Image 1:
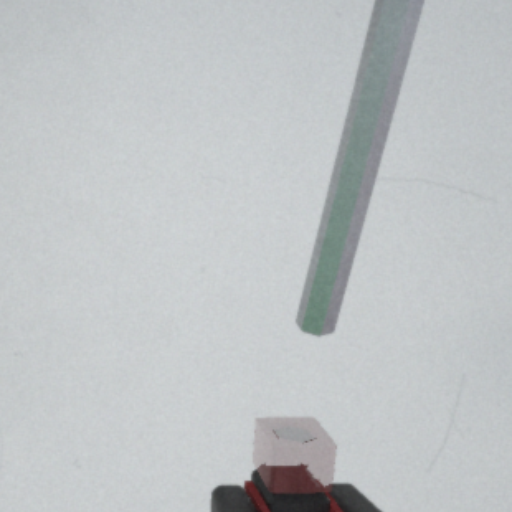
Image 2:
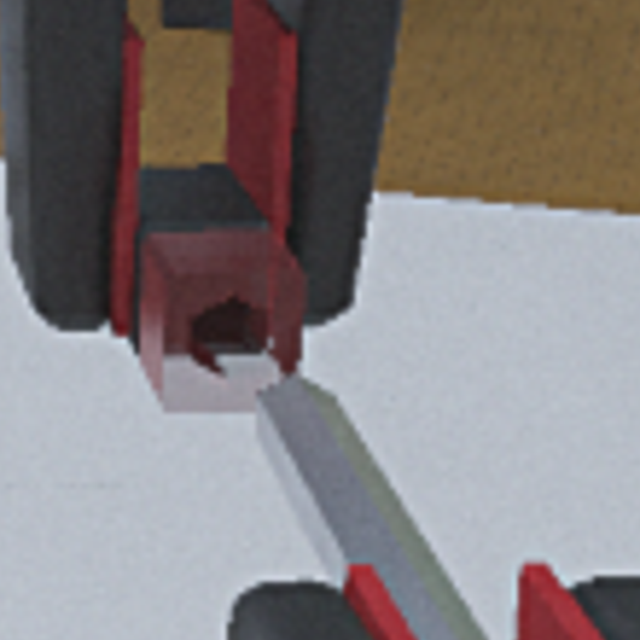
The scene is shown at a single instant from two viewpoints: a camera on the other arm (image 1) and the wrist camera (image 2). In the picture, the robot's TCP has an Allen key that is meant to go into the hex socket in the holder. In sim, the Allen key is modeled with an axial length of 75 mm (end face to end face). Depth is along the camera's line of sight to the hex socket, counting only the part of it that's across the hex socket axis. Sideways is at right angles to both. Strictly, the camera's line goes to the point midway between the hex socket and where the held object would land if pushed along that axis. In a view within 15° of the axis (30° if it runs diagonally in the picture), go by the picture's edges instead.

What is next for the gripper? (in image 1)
Swing the Allen key's rear end 8° left and 6° to the far side, pivoting on its leading end. Shift the Allen key 1.4 mm left and 2.5 mm to the far side. Then guide it straight in.
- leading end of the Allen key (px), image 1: (313,329)
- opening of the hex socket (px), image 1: (294,431)
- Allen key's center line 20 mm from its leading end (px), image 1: (347,200)
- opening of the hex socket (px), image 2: (232,342)
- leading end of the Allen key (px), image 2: (293,413)
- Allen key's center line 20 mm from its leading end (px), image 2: (350,513)
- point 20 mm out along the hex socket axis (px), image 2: (306,466)
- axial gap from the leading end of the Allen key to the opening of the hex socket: 18.1 mm
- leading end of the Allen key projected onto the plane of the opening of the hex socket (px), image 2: (228,305)
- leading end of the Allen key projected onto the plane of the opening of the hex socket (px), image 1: (303,439)

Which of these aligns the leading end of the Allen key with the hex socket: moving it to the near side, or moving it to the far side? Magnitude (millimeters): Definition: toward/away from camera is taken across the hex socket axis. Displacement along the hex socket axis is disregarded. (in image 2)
2.7 mm to the far side

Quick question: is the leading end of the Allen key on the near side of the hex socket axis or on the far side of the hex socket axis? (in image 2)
near side
